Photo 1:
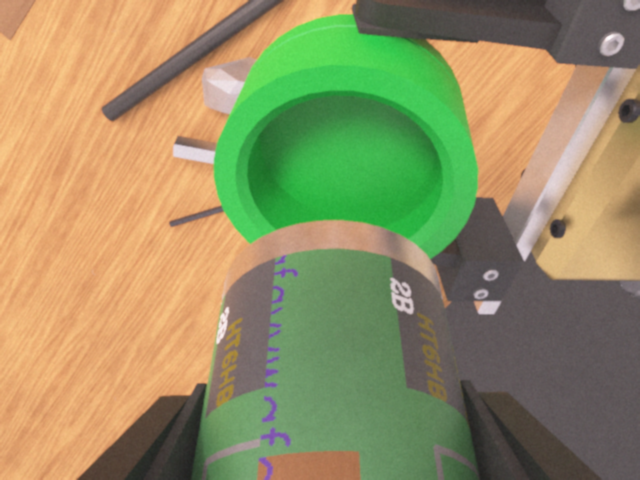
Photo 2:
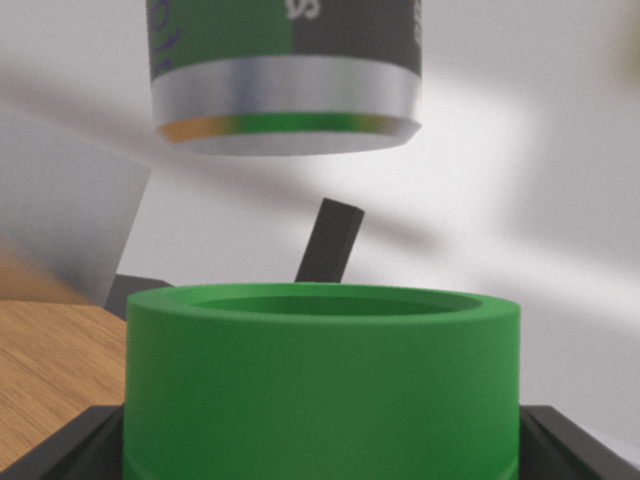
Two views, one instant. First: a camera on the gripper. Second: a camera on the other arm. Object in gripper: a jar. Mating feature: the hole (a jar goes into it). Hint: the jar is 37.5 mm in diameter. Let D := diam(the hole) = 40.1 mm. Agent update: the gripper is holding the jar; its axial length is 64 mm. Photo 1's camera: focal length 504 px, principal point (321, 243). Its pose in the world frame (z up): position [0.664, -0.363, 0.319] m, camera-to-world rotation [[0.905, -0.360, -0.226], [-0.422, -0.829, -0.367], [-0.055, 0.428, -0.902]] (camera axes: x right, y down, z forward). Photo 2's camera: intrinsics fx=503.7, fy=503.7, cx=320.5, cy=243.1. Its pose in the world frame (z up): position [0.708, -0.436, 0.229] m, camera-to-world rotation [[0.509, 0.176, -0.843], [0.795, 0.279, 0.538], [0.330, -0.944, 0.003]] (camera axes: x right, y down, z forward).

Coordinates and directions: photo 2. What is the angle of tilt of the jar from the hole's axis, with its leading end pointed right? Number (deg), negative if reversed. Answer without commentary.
3
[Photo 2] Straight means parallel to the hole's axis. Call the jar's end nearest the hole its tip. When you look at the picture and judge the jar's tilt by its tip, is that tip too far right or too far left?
The tip is too far right.
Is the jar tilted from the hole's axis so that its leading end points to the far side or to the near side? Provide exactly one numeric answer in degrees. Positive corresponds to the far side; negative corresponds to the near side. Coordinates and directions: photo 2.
6
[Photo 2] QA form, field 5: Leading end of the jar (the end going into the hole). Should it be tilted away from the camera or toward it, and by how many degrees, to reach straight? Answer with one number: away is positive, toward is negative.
-6°
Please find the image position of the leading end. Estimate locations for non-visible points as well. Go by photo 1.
(331, 287)
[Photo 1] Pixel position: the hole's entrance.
(342, 191)
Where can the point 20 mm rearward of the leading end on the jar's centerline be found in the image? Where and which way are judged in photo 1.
(333, 391)
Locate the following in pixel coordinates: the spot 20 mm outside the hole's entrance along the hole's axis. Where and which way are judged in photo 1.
(334, 261)
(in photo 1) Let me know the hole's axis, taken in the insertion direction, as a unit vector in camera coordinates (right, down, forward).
[0.10, -0.68, 0.72]
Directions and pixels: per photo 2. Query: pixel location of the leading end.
(290, 147)
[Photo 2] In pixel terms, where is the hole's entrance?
(323, 295)
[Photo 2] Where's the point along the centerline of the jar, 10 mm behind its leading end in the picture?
(288, 76)
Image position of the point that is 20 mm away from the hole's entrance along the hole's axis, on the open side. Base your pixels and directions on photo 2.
(326, 157)
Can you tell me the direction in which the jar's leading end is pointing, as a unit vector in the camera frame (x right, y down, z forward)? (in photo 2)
[0.03, 0.99, 0.10]
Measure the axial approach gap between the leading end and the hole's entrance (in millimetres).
21
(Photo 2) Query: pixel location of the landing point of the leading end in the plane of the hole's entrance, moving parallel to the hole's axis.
(287, 294)
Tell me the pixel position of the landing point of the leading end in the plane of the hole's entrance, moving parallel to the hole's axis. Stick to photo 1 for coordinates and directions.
(339, 211)
